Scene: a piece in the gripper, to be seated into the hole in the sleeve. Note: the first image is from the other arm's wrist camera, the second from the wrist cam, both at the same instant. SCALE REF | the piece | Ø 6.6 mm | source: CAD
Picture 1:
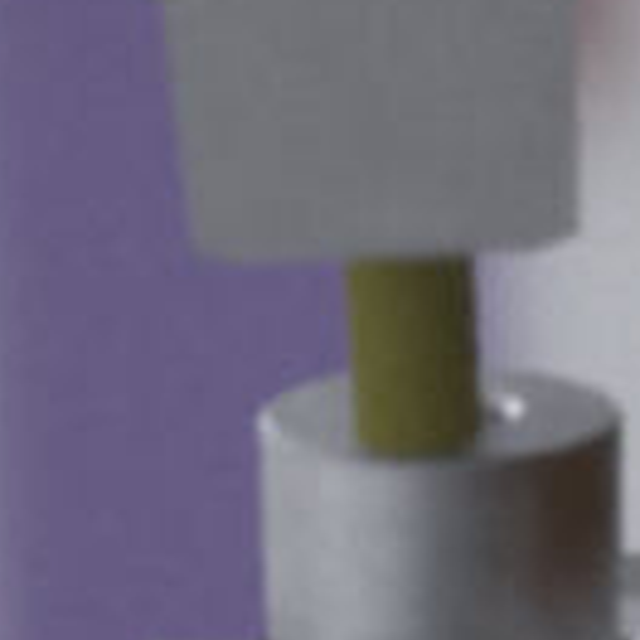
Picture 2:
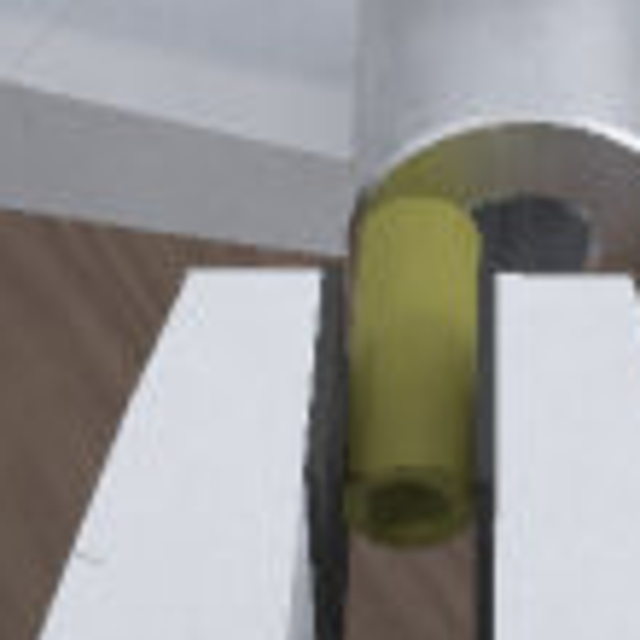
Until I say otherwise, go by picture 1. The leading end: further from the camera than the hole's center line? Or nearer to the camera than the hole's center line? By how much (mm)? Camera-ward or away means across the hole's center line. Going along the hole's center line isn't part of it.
nearer, 6 mm
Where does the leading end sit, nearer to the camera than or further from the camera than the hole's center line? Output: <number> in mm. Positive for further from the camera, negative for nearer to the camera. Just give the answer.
-6
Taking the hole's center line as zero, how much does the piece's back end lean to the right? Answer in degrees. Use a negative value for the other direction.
-2
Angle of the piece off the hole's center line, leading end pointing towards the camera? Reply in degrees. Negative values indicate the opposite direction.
-1
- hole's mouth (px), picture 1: (442, 408)
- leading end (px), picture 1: (419, 434)
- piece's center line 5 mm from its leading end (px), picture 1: (413, 339)
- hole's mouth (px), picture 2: (524, 251)
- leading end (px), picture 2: (420, 241)
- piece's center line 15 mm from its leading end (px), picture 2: (410, 441)
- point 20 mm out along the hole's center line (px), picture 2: (533, 536)
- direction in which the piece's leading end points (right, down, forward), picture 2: [0.01, -0.58, 0.81]
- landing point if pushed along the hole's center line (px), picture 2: (420, 238)
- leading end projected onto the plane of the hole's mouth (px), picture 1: (419, 439)
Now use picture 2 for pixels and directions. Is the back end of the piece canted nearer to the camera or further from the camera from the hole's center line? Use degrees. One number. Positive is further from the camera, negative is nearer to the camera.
-2
